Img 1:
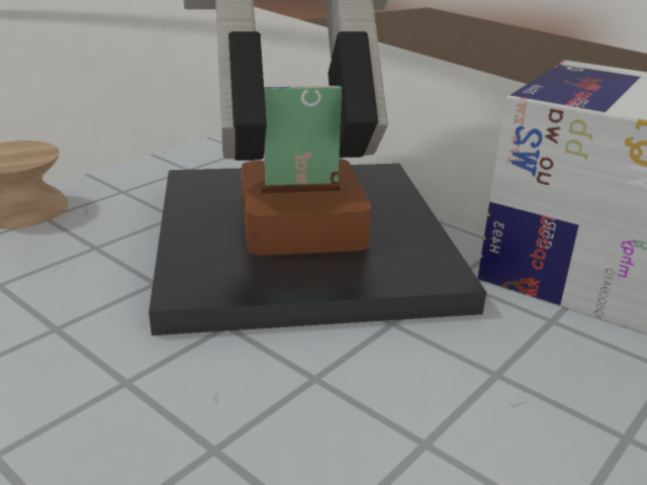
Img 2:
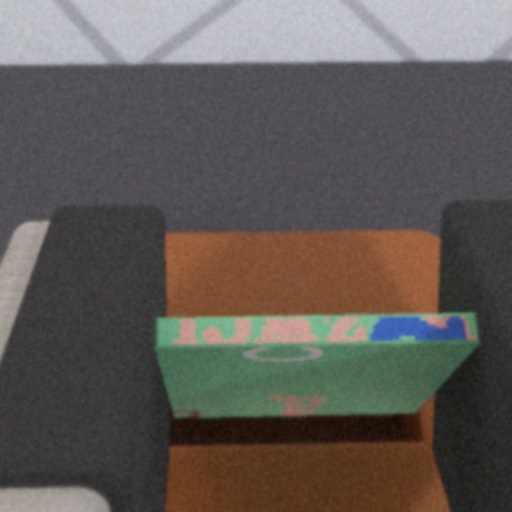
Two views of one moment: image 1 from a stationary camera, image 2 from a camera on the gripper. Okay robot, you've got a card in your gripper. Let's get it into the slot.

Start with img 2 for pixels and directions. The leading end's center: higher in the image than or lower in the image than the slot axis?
higher

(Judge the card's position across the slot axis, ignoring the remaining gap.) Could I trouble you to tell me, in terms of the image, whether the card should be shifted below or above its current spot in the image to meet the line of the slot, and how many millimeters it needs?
Below, 1.1 mm

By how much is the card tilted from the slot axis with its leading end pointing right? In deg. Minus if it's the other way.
0

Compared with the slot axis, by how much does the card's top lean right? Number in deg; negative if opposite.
0
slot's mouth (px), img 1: (301, 188)
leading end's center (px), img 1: (301, 183)
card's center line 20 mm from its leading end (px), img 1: (302, 124)
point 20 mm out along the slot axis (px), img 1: (301, 131)
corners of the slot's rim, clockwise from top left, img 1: (261, 187), (338, 184), (341, 190), (262, 192)
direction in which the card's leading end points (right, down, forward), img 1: [-0.03, 0.88, 0.47]
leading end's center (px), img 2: (294, 404)
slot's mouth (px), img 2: (293, 419)
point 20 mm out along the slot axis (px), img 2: (305, 383)
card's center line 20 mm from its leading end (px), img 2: (307, 363)
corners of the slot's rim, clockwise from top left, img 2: (165, 399), (419, 394), (424, 440), (164, 445)
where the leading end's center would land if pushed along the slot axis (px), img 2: (293, 408)
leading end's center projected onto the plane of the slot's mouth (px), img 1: (301, 190)
